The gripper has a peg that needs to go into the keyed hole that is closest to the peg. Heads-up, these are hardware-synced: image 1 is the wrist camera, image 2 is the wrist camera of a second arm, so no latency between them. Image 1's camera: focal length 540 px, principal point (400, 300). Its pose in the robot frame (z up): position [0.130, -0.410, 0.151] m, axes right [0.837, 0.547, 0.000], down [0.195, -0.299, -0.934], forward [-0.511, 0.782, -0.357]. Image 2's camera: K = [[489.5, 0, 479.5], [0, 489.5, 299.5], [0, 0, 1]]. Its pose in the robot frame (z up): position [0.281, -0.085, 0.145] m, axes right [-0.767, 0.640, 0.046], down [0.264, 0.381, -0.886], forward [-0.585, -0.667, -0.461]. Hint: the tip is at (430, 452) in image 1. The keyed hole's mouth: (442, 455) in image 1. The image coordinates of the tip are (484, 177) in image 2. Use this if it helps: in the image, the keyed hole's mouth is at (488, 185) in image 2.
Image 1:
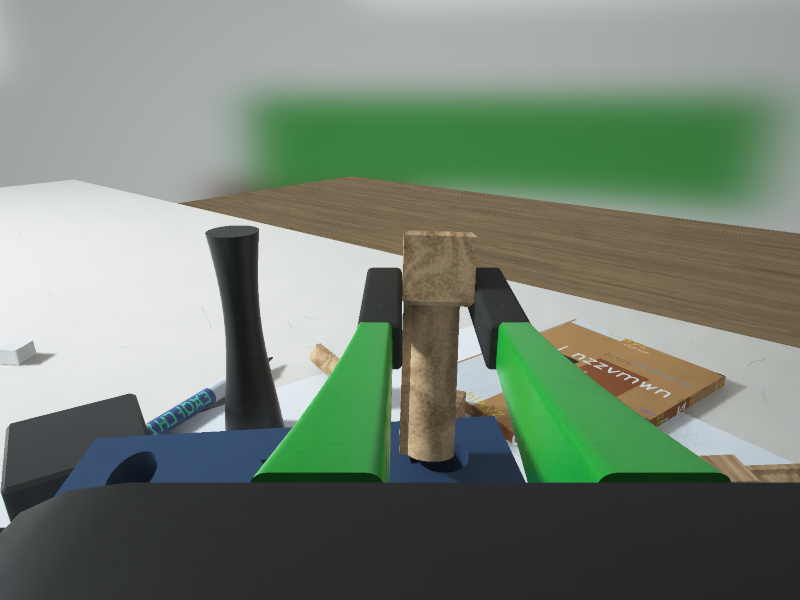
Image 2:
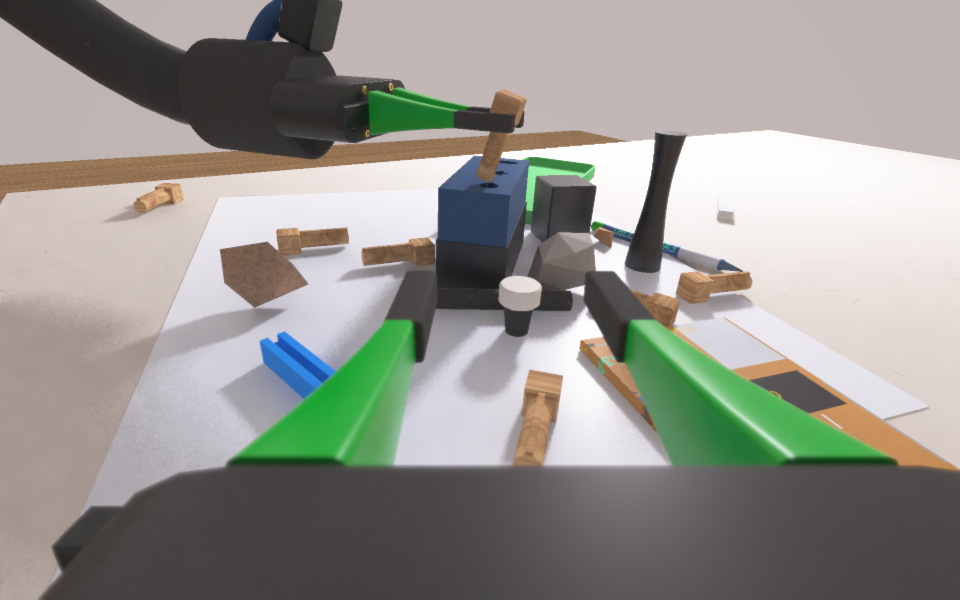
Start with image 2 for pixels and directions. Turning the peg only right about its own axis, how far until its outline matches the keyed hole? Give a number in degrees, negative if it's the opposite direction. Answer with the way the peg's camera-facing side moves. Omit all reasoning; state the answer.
6
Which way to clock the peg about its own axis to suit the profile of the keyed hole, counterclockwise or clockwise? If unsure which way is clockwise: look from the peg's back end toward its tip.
counterclockwise
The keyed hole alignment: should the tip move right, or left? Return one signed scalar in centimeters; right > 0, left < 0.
0.30
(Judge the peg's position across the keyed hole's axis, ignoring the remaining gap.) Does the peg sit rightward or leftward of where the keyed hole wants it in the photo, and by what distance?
Leftward, 3.0 mm
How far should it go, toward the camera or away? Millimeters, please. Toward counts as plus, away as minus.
+4.3 mm
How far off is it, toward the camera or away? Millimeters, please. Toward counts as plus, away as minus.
-4.3 mm
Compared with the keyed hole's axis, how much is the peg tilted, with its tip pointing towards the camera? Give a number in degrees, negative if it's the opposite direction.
-6
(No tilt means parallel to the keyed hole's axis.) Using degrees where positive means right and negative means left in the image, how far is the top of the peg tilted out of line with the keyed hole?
15°
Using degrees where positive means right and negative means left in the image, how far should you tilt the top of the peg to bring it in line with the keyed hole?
-15°
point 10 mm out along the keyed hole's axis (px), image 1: (444, 420)
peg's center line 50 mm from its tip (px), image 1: (437, 238)
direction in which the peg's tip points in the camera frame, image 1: [-0.03, 1.00, 0.08]
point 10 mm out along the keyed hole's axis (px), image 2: (489, 169)
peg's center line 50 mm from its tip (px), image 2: (511, 97)
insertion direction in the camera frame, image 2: [-0.05, 0.89, 0.46]
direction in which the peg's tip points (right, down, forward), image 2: [-0.30, 0.79, 0.54]
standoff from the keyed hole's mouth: 0.39 cm
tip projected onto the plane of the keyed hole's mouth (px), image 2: (484, 183)
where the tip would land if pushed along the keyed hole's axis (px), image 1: (430, 466)
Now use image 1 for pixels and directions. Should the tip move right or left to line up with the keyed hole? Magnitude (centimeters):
right, 0.30 cm
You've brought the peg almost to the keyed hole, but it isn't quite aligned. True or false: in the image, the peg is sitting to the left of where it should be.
True
